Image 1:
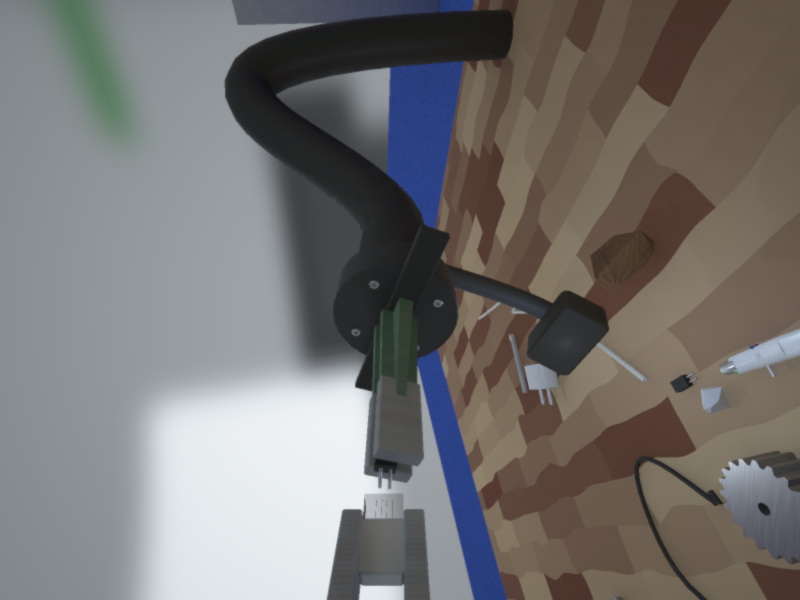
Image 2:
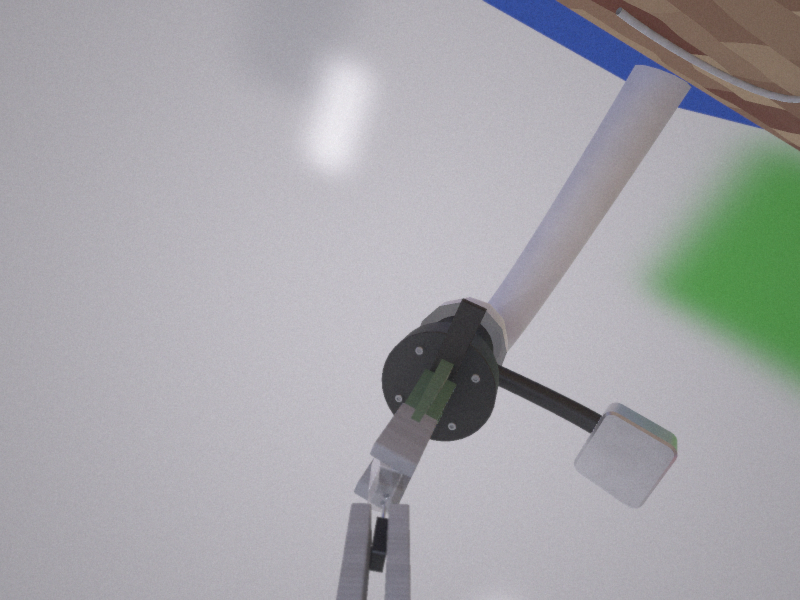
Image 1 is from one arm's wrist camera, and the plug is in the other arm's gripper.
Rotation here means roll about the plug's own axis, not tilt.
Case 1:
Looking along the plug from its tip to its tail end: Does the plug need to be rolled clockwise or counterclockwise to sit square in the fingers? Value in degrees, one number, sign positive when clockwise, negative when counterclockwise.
8
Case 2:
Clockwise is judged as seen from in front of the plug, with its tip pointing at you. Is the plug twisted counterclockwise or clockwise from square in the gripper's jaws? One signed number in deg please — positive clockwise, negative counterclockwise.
-8
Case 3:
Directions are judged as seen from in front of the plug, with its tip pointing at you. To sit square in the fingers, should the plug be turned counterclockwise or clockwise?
Clockwise
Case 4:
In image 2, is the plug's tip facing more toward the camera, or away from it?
Away
